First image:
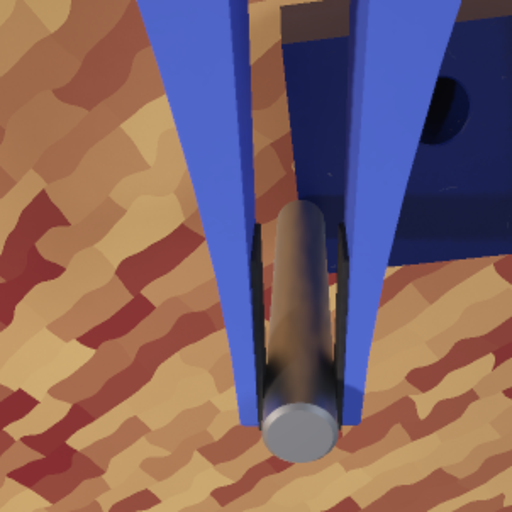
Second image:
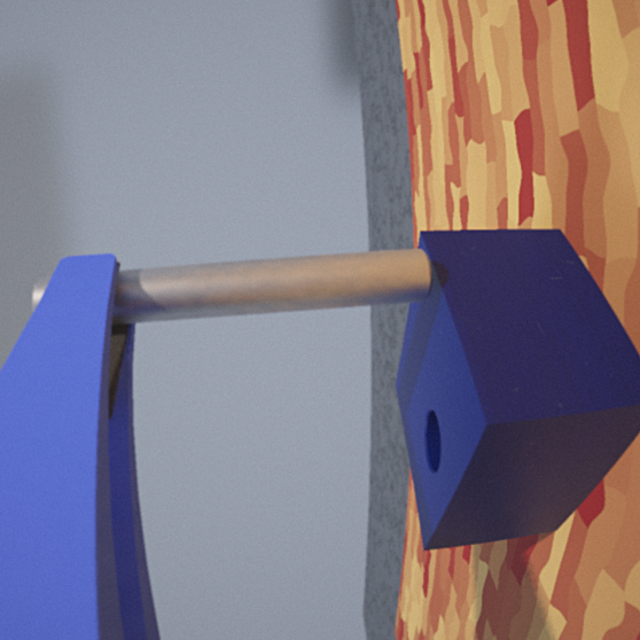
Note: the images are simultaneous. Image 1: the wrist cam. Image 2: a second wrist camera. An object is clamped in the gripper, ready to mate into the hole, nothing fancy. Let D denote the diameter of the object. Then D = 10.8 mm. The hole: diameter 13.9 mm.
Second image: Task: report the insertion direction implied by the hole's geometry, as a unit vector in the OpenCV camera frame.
[1.00, -0.05, -0.07]
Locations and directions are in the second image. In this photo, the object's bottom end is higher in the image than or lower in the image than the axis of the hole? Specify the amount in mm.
Higher, 35.3 mm
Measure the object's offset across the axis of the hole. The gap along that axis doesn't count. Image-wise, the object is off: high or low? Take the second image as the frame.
High
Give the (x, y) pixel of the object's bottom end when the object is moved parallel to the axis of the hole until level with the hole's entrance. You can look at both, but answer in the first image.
(300, 216)
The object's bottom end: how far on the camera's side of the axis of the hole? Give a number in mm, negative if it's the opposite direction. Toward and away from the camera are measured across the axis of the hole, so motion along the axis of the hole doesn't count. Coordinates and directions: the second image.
10.7
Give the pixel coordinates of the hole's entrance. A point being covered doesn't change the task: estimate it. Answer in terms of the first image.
(436, 112)
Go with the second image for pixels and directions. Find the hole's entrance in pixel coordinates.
(432, 441)
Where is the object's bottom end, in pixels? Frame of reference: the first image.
(300, 221)
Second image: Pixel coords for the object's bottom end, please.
(424, 275)
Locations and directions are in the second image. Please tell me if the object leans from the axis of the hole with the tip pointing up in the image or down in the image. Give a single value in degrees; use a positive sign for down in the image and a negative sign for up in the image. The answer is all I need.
-2
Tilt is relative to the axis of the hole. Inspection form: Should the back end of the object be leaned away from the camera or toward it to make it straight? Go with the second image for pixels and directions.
The back end should be leaned 3° away from the camera.
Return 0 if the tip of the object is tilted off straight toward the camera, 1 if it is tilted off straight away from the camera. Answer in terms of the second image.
1
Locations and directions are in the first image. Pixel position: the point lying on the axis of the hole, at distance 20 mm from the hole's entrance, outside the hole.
(455, 146)
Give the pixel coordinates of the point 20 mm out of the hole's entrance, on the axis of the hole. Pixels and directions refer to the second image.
(343, 447)
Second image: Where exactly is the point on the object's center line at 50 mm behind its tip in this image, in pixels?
(176, 292)
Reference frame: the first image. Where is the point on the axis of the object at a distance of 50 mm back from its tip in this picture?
(300, 331)
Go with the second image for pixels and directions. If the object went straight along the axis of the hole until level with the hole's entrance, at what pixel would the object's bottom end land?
(436, 274)
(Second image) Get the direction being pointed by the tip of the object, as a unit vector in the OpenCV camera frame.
[1.00, -0.07, 0.00]
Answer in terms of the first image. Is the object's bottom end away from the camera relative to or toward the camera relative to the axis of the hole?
Away
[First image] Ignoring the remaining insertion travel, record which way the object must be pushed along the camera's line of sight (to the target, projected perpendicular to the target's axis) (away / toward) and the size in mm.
Toward, 13.3 mm
